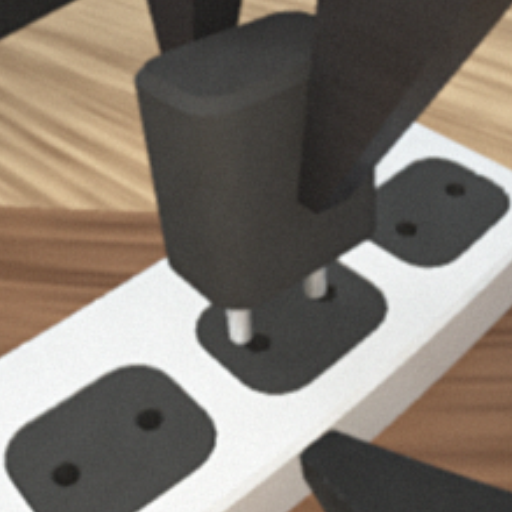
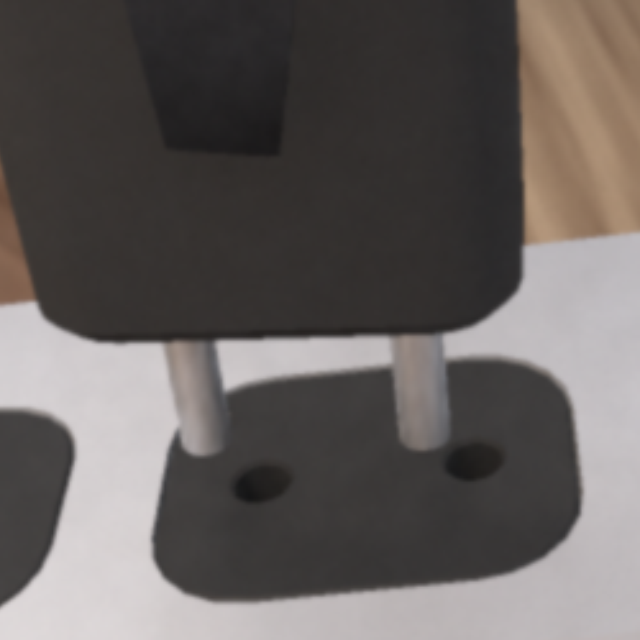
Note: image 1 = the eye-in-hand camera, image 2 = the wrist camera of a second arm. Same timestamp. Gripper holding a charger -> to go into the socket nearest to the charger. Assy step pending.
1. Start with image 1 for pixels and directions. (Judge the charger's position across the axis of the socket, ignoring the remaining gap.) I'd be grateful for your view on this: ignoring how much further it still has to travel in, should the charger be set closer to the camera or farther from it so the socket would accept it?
farther
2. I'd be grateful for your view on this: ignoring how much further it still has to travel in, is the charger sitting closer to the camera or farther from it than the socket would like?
closer
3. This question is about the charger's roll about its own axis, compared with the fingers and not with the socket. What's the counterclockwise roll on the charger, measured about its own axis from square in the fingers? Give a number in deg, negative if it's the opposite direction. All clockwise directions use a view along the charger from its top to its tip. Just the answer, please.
-4
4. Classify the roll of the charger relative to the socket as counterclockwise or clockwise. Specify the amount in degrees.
clockwise, 3°
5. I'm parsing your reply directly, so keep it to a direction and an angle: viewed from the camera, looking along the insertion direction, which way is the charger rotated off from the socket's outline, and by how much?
clockwise 3°
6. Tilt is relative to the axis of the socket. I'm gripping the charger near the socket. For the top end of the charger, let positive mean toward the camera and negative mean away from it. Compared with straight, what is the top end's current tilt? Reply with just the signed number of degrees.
-7
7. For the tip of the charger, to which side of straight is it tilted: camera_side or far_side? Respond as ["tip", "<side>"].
["tip", "camera_side"]
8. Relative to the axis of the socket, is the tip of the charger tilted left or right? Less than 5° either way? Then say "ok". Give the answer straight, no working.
ok
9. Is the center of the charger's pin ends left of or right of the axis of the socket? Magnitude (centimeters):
left, 0.3 cm
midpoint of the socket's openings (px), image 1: (292, 316)
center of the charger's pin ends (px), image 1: (279, 314)
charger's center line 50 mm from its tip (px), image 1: (258, 89)
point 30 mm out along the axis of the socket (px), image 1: (286, 207)
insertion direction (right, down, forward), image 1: [0.11, 0.82, 0.56]
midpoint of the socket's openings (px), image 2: (366, 469)
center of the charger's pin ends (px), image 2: (316, 443)
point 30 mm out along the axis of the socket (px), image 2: (301, 172)
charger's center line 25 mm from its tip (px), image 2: (278, 175)
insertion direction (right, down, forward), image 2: [0.12, 0.72, 0.68]
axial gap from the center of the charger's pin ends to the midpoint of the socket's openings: 0.4 cm
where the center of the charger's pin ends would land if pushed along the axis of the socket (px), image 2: (325, 477)
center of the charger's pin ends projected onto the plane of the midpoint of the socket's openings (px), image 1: (280, 327)
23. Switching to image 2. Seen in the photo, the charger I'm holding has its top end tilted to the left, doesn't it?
No
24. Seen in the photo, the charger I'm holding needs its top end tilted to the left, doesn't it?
Yes
